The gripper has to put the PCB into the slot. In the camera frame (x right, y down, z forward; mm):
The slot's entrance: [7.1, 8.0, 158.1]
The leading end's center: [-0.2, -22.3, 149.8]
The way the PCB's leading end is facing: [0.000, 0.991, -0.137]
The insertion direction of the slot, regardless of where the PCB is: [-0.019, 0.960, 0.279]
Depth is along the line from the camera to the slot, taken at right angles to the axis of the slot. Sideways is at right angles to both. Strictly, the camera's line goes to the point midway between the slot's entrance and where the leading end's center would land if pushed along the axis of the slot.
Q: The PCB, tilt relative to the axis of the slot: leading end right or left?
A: Right
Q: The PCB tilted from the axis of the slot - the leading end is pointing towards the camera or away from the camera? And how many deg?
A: 24° towards
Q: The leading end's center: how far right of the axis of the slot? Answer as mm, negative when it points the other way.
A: -7.9
